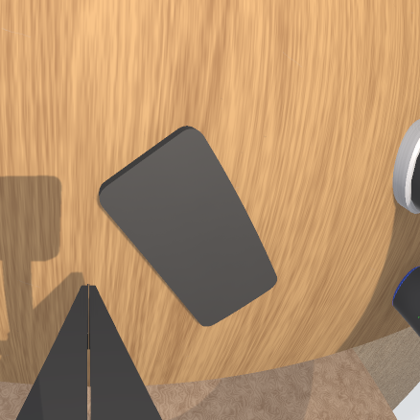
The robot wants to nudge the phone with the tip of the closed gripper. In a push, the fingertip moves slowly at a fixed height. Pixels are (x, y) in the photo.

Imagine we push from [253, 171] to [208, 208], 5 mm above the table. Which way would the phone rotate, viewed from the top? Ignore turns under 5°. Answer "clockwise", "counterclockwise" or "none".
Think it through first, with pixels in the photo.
In the photo, it goes mostly left.
The center of mass is at [203, 244].
The push's line passes above the center of mass.
Pushing left, above the center of mass, turns it counterclockwise.
Answer: counterclockwise
